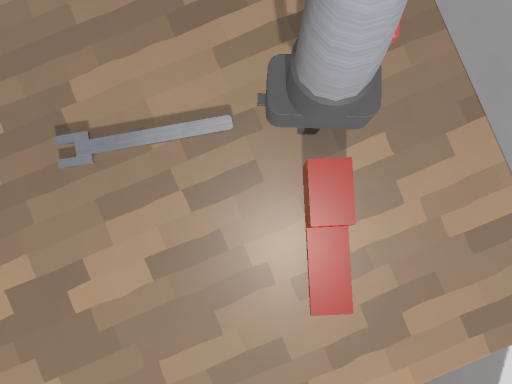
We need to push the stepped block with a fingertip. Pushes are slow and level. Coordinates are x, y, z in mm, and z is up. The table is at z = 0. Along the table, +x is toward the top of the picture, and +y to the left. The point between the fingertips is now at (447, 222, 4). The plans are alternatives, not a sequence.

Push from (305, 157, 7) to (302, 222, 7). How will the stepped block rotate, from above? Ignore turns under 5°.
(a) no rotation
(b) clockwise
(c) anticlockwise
b

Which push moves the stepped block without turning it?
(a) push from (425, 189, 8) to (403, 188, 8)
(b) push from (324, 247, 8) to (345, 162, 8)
(a)

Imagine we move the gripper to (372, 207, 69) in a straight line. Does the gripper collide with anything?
Yes.
